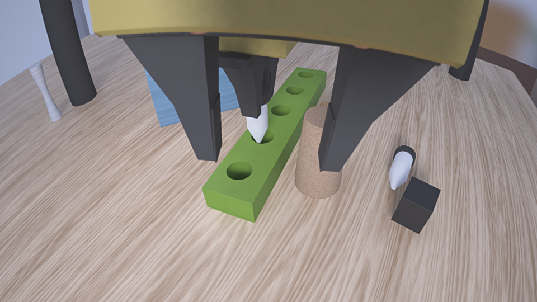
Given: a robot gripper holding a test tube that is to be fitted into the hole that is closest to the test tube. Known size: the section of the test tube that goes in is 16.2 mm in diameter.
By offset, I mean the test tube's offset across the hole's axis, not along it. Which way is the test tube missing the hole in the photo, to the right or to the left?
It's missing it to the left.
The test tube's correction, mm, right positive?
3 mm
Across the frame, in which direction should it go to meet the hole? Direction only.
right
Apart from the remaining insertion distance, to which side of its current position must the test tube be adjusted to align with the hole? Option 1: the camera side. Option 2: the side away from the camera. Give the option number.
2
